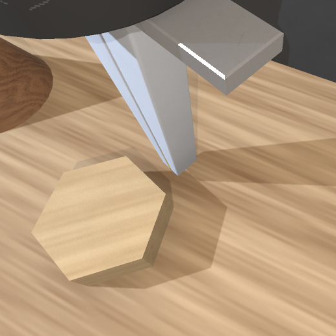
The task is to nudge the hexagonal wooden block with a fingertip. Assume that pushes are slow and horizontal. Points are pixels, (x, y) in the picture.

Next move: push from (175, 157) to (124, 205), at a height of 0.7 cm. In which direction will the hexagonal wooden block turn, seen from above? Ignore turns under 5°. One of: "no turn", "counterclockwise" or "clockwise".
no turn
